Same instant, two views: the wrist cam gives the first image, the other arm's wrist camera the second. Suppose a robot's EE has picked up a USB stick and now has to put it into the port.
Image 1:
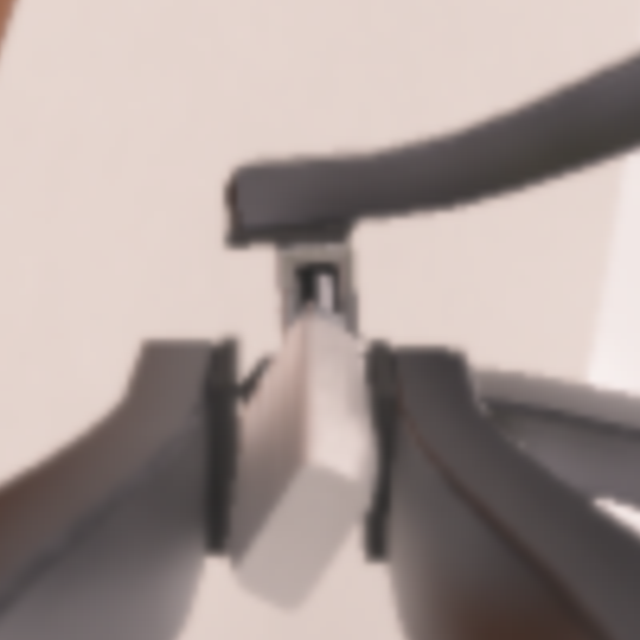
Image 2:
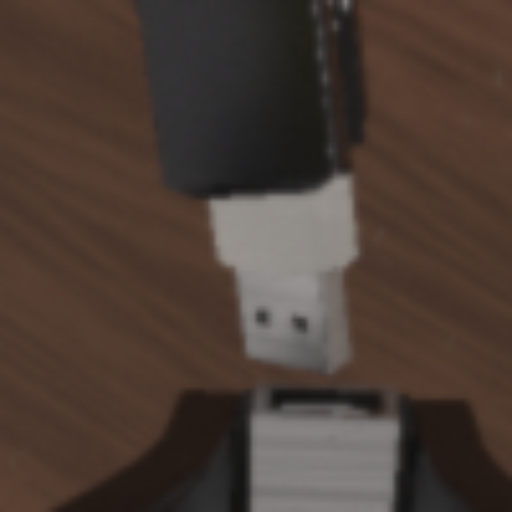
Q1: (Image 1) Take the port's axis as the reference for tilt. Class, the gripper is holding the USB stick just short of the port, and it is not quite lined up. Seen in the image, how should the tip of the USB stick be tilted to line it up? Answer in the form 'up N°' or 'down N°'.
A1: down 8°
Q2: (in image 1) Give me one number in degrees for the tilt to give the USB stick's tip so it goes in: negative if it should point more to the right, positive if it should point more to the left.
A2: +2°
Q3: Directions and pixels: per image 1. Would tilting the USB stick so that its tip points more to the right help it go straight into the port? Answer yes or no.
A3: no
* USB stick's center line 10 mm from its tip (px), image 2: (289,278)
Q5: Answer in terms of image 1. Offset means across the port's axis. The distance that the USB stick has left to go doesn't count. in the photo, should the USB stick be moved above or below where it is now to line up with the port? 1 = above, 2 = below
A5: 1
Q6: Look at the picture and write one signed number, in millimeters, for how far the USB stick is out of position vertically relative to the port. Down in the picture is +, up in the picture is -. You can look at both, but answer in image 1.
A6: +3.6 mm
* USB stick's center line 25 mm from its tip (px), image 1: (300,428)
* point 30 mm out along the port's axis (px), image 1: (338,364)
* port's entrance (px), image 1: (320,315)
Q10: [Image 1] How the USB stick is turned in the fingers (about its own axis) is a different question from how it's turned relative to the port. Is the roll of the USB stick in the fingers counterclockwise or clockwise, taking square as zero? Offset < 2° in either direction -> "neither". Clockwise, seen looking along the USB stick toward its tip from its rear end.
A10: clockwise
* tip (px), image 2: (298,359)
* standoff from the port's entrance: 3.6 mm
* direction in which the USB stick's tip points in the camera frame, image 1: [0.06, -0.25, 0.97]
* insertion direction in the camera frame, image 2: [-0.01, 0.90, 0.44]
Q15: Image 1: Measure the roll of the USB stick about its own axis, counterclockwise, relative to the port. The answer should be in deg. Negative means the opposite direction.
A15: -34
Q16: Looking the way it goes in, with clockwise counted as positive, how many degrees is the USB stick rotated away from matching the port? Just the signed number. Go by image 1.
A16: +34
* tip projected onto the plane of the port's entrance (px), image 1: (298,345)
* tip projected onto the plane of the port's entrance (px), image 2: (297,387)
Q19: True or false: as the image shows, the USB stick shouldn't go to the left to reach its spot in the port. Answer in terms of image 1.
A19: True
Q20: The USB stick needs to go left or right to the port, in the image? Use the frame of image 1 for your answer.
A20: Right
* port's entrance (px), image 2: (325,400)
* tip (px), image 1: (299,350)
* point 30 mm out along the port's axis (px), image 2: (334,146)
